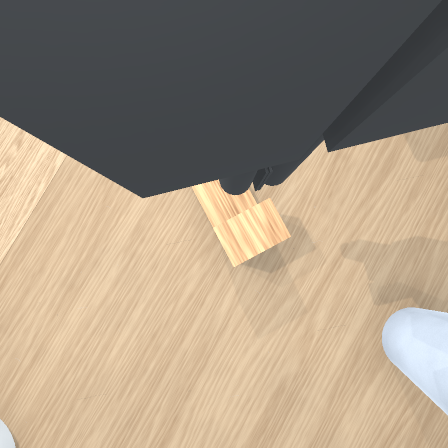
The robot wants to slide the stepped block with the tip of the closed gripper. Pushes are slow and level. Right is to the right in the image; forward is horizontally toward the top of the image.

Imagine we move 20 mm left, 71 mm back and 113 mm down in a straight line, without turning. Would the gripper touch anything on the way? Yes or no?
No
